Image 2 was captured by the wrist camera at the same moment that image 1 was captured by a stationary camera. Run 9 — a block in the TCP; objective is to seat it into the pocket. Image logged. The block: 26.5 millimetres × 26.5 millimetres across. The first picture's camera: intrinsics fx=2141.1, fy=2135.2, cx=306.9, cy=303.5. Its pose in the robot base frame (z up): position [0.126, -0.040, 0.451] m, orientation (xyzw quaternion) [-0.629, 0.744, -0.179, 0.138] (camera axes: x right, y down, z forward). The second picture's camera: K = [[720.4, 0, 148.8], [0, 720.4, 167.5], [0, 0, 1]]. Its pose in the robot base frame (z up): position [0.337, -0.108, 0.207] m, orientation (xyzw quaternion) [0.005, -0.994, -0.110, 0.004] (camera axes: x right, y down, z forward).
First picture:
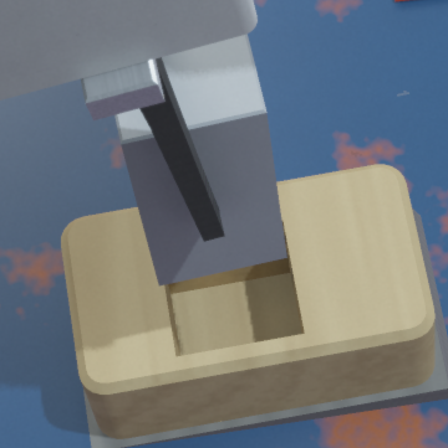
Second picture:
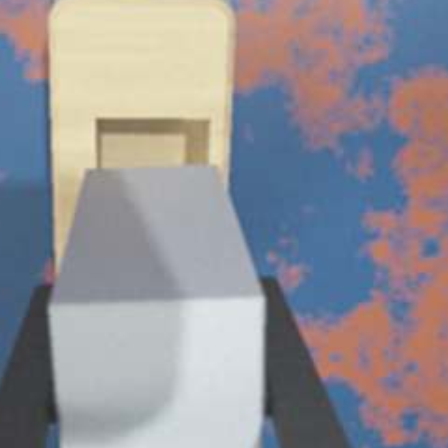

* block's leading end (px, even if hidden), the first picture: [210, 216]
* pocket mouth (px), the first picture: [230, 287]
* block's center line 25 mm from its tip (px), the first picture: [198, 157]
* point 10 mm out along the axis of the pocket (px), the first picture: [226, 267]
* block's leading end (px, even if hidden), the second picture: [153, 226]
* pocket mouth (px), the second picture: [152, 172]
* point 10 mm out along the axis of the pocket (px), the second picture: [152, 185]
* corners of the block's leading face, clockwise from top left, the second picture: [88, 170], [215, 165], [216, 281], [95, 285]
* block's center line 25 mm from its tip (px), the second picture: [155, 280]
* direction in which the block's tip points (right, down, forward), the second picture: [-0.01, -0.29, 0.96]
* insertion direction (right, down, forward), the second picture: [-0.01, -0.29, 0.96]
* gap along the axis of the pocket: 33.9 mm
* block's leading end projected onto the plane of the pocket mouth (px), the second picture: [152, 177]
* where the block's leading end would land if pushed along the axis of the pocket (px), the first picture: [225, 288]
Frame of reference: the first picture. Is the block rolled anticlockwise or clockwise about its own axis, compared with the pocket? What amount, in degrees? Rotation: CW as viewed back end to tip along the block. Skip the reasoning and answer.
anticlockwise, 3 deg
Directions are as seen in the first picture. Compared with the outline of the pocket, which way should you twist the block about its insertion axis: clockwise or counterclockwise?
Twist it clockwise.
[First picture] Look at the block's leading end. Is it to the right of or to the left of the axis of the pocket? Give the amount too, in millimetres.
left, 1.1 mm
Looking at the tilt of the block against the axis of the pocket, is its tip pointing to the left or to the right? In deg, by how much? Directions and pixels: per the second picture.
0 deg
